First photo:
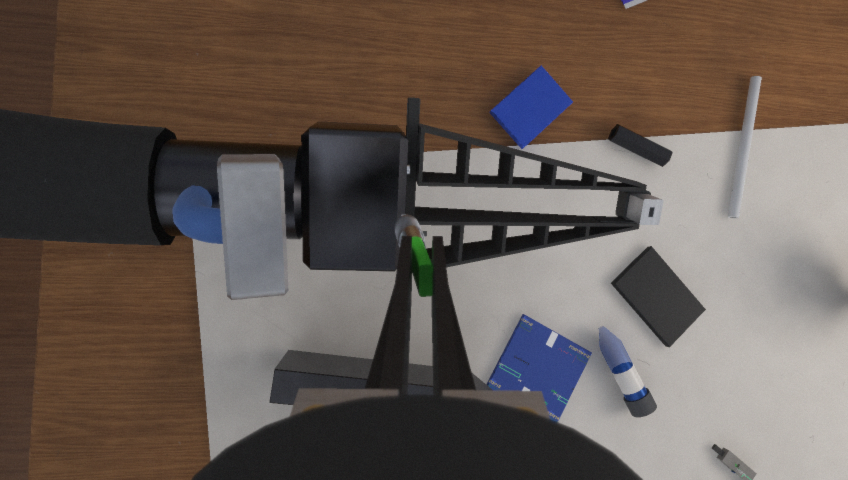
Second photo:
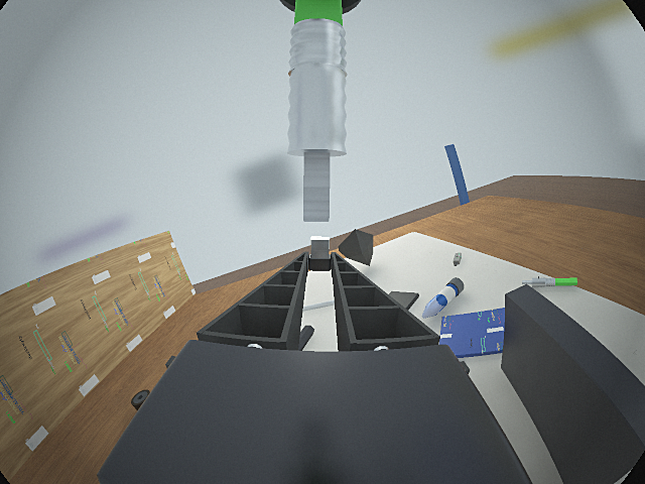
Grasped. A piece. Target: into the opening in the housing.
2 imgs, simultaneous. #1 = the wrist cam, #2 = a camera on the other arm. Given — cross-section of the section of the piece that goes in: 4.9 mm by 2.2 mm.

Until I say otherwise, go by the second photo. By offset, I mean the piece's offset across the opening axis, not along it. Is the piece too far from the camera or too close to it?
Too close to the camera, by 133.1 mm.
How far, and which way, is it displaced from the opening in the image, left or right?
1.3 mm left
